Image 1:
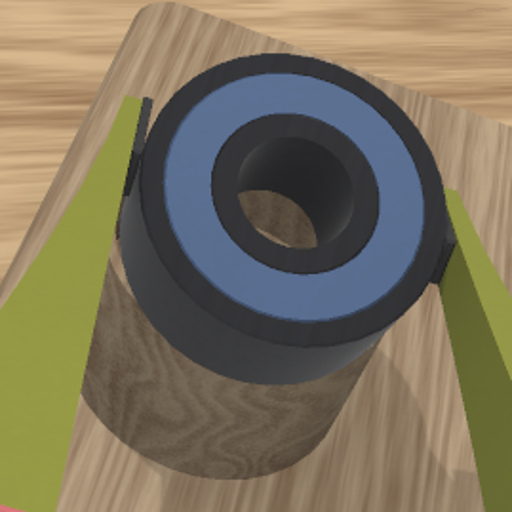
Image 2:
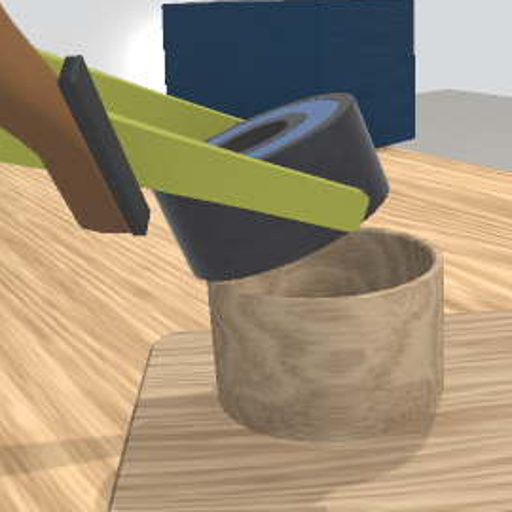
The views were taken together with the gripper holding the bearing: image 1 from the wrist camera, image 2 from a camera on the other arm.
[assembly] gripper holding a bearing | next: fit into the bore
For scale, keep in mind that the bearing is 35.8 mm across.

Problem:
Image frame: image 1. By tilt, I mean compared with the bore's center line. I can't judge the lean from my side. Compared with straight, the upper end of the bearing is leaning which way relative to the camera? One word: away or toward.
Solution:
toward
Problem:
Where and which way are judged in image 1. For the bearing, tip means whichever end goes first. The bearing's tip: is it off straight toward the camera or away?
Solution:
Away, by 20°.
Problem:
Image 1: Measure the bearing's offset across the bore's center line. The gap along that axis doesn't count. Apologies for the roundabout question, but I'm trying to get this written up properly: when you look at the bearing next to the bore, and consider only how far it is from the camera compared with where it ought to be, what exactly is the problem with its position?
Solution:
It's too close to the camera
